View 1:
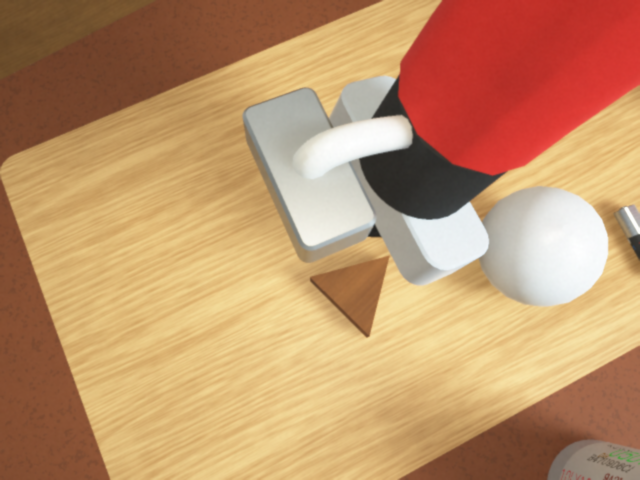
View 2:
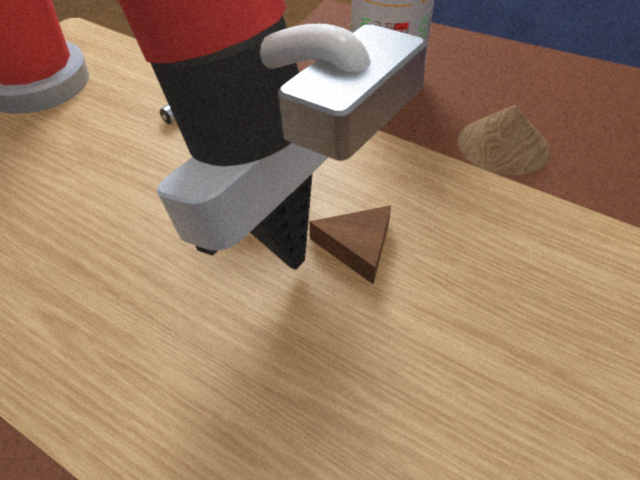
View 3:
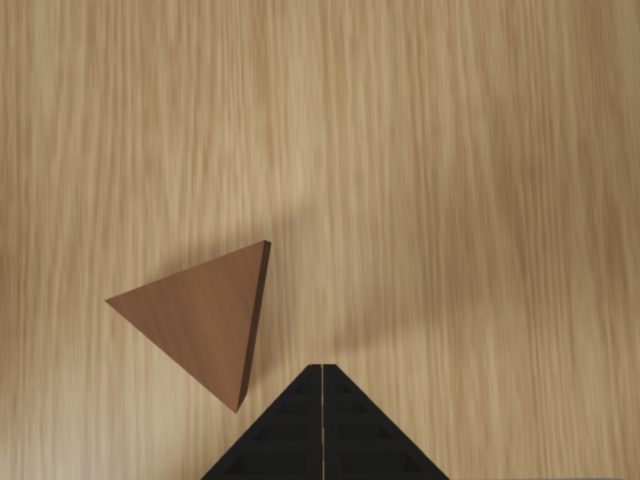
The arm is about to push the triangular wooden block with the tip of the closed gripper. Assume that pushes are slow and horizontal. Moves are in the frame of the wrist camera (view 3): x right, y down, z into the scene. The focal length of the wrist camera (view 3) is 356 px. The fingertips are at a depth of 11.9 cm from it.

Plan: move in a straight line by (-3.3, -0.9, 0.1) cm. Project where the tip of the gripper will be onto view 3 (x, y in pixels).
(224, 343)

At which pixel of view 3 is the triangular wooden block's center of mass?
(209, 313)

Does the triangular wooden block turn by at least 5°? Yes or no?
Yes
